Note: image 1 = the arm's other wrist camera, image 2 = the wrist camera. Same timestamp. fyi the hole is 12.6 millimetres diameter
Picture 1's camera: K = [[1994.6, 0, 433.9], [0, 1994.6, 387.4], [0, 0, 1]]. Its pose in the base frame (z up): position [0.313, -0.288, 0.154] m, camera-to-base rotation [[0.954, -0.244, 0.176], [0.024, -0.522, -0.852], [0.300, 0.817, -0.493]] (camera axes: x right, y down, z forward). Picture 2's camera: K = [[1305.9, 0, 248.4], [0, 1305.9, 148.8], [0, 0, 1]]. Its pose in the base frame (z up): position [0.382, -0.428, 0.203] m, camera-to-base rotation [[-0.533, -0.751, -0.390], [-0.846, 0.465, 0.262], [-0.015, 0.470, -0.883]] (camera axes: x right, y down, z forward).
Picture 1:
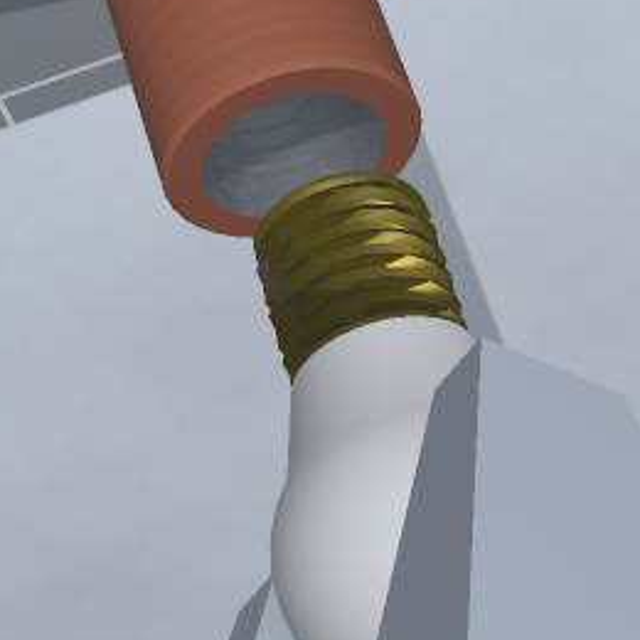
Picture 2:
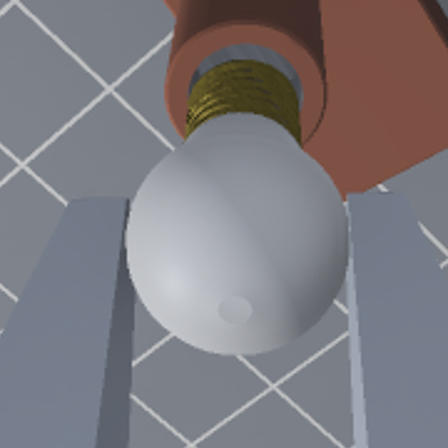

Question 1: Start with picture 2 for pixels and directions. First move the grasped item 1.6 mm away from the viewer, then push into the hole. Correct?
Not yet. Tilt the grasped item's back end 3° toward the viewer, pivoting on its leading end. Then make that move, and guide it straight in.
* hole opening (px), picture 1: (294, 157)
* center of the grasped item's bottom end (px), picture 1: (338, 226)
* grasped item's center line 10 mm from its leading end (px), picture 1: (376, 349)
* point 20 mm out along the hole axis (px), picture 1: (381, 405)
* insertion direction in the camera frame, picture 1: [-0.30, -0.82, 0.49]
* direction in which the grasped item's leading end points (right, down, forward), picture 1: [-0.26, -0.81, 0.52]
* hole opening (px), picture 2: (245, 96)
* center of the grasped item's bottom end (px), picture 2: (244, 106)
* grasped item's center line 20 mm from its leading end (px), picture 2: (239, 212)
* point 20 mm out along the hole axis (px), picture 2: (242, 187)
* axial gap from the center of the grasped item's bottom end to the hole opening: 5.7 mm
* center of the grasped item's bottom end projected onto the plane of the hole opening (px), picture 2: (245, 83)
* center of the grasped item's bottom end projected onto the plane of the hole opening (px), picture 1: (315, 159)
